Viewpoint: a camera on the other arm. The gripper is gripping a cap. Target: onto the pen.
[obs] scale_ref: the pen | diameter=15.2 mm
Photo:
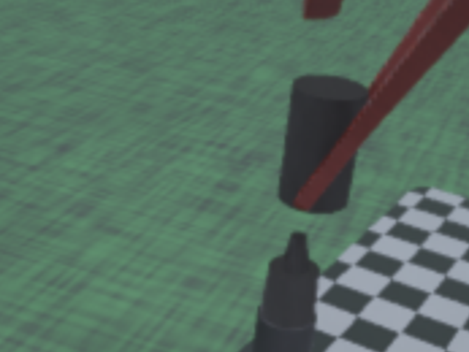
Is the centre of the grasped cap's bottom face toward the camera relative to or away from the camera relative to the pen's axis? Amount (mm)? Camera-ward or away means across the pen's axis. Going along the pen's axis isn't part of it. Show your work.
Leading end at [312, 198], pen at [299, 235]
Gap along the axis ≈ 7.2 mm
Pushed straight on, it lands at [308, 223]
Its miss has a component of 13.9 px away from the camera
Scale that way ≈ 1.76 px/mm
Offset = 13.9 / 1.76 = 7.9 mm
Answer: Away, 7.9 mm
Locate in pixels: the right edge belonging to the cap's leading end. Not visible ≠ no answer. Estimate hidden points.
[347, 203]
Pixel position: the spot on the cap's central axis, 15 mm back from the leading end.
[321, 144]
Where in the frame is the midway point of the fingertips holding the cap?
[308, 187]
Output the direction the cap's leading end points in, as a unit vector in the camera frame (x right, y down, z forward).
[-0.08, 0.83, 0.55]
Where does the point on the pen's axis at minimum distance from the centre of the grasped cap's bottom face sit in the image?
[303, 210]
